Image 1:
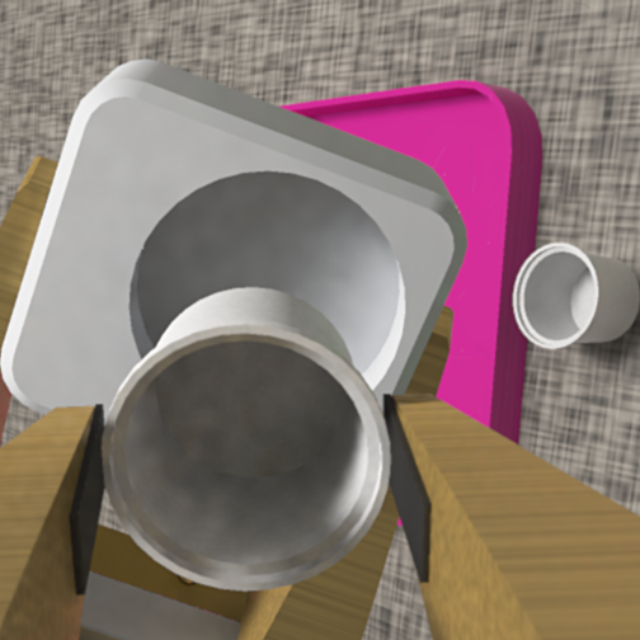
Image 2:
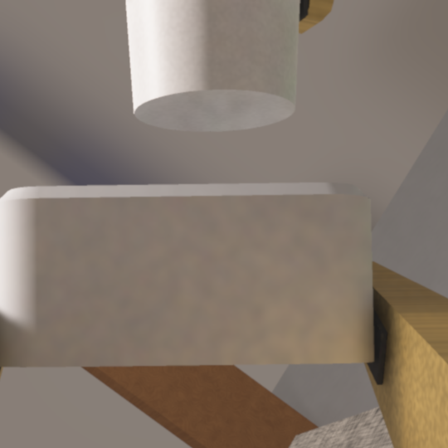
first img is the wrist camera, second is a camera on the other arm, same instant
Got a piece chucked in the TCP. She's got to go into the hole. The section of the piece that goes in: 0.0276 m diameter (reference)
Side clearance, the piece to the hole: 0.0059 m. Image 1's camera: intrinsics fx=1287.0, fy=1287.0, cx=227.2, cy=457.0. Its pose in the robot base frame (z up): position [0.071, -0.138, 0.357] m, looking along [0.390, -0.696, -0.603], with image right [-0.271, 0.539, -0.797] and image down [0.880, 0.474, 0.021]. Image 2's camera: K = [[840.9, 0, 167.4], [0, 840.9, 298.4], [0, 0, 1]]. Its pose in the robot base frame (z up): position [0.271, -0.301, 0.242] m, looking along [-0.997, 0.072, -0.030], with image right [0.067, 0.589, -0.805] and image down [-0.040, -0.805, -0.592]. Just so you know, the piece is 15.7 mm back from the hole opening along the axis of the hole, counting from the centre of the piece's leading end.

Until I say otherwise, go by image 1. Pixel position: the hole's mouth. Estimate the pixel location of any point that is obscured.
(266, 309)

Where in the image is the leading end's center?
(252, 387)

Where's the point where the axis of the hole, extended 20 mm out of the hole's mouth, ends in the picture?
(263, 354)

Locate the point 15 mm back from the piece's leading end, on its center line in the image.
(248, 429)

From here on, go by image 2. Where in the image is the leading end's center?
(214, 112)

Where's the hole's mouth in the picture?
(210, 209)

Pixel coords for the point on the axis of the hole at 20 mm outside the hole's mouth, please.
(208, 98)

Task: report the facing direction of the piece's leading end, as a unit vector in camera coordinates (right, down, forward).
[0.01, 1.00, -0.04]

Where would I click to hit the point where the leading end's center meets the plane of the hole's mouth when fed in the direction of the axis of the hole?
(215, 203)

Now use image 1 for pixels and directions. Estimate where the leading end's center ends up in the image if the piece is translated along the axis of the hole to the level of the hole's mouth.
(255, 350)

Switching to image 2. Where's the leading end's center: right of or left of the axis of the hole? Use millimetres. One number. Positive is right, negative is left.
1

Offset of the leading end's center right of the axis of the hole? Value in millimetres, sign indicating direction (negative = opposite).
1

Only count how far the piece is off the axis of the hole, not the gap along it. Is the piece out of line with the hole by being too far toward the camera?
Yes

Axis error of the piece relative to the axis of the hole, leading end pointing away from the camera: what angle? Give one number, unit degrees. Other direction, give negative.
0
